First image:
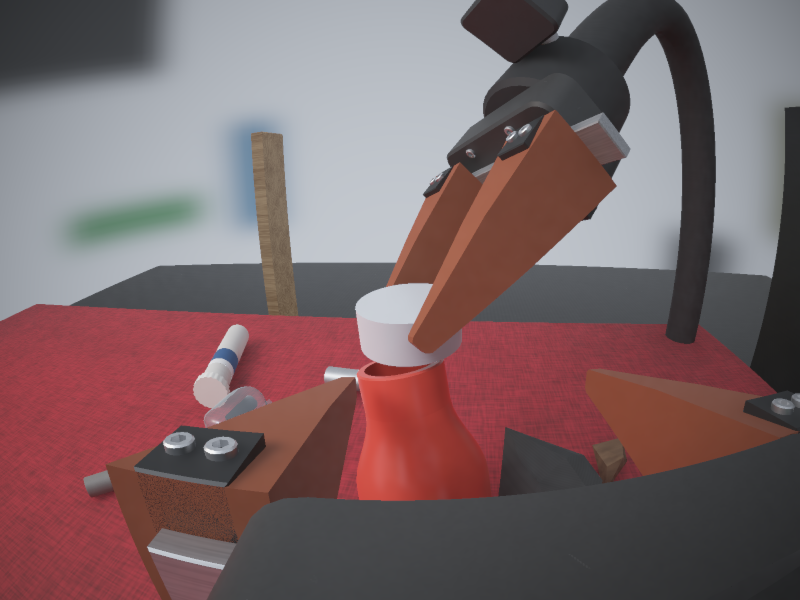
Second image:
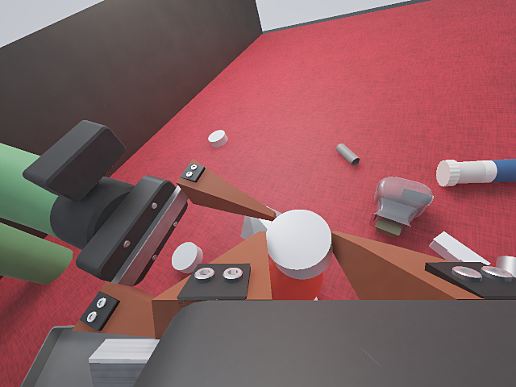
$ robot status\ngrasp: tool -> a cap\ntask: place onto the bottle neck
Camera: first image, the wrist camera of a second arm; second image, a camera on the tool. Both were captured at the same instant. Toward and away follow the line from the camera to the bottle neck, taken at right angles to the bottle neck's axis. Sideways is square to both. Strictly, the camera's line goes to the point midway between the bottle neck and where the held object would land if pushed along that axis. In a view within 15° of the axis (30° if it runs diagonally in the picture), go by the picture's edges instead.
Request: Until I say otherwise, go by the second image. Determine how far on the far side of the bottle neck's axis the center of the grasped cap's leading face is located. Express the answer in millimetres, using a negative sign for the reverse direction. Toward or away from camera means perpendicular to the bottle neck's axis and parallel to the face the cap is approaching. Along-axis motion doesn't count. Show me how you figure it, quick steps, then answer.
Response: The second image: leading end at [300, 248], bottle neck at [298, 245]
The first image: leading end at [411, 340], bottle neck at [399, 364]
Let g be the gap along the axis, d the offset away from the second image's camera, and s the offset to the right in the second image
s ≈ 2.3 mm
In the second image it looks -1.7 mm out along the axis: 0.47 g + 0.88 d - 0.01 s = -1.7
In the first image it looks 8.5 mm out along the axis: 0.97 g + 0.02 d + 0.25 s = 8.5
Solving: g = 8.3 mm, d = -6.3 mm
Final answer: -6.3

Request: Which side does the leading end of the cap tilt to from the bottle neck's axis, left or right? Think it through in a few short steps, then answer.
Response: Leading end at [300, 248]
10 mm back along its center line: [298, 241]
If it were straight, that would be at [303, 241]
The difference has a component of 4.3 px left
At about 1.59 px/mm, that's 4.3 / 1.59 = 2.7 mm
Its back end leans asin(2.7 / 10) = 16° that way, so its leading end points right
Final answer: right
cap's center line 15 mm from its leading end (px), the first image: [408, 307]
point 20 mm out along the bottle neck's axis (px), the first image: [390, 316]
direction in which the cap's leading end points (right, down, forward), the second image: [0.31, 0.63, 0.71]
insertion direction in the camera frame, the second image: [0.03, 0.66, 0.75]
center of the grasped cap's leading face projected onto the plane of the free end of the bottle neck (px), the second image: [299, 253]
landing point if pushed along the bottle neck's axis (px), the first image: [415, 360]

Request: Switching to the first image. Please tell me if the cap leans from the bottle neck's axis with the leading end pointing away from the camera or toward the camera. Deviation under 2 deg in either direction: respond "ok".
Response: away

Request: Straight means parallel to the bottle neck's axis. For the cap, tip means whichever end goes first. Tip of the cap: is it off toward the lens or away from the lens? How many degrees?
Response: Away from the lens, 16°
